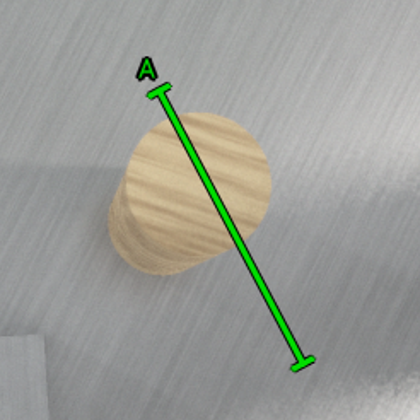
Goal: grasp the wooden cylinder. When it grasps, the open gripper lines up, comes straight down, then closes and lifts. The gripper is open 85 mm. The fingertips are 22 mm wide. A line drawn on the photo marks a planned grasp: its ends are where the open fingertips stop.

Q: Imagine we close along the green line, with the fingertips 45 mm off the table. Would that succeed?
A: Yes
